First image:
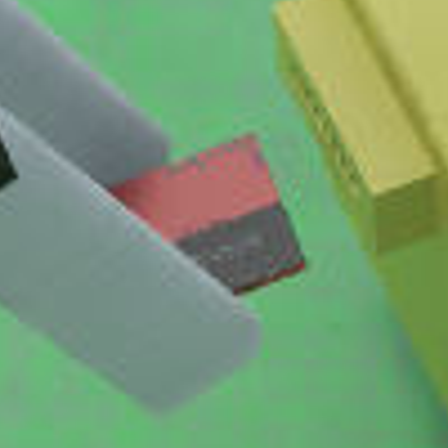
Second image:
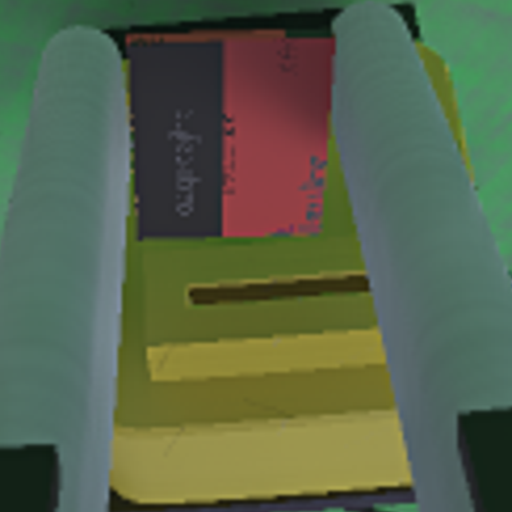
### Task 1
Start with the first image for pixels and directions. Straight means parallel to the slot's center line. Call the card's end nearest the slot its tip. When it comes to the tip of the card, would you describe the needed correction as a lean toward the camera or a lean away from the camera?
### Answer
Away
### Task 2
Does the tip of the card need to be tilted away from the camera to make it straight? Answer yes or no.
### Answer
yes
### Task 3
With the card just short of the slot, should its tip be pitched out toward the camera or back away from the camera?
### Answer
Back away from the camera
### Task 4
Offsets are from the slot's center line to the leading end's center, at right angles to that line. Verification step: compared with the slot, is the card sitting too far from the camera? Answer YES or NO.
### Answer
NO
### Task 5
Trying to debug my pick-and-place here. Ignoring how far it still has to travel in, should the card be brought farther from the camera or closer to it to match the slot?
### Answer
Farther
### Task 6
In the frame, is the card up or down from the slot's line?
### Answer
It's down from the line in the frame.
